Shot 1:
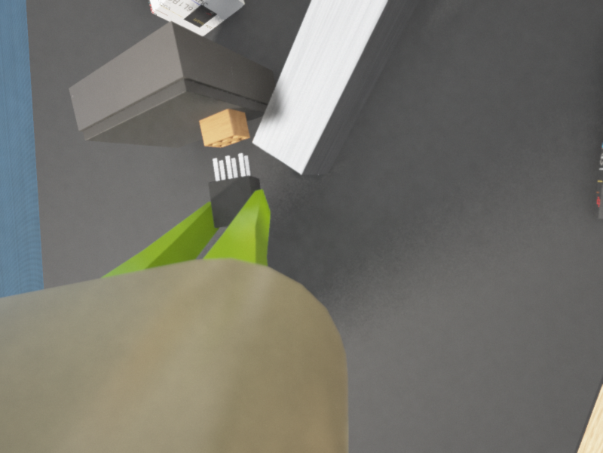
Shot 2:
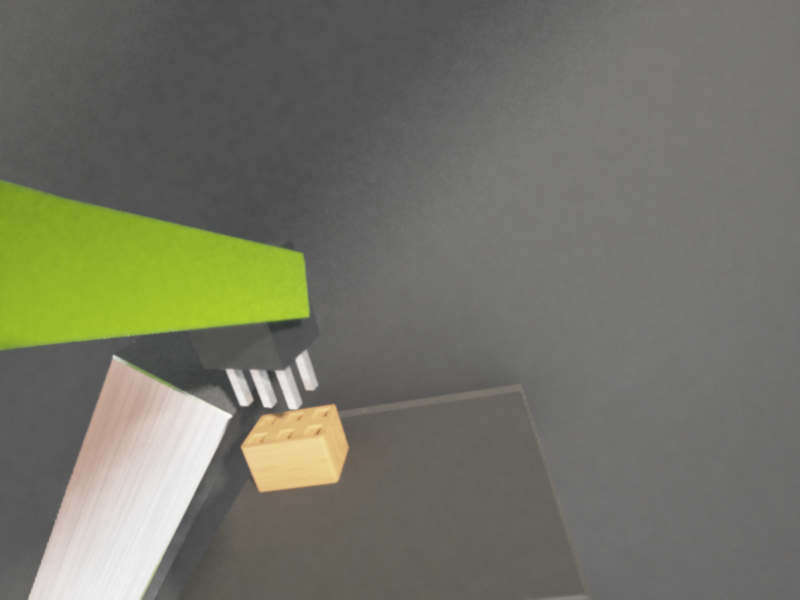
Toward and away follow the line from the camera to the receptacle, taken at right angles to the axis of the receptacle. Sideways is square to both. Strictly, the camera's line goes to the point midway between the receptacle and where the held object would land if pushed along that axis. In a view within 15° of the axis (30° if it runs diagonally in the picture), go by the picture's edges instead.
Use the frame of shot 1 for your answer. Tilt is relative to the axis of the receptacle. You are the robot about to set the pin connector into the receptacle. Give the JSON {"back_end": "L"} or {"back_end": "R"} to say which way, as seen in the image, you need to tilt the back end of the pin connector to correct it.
{"back_end": "R"}
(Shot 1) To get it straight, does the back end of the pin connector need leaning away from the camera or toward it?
Away from the camera
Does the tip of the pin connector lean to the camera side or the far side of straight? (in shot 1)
It leans to the far side, by 2°.
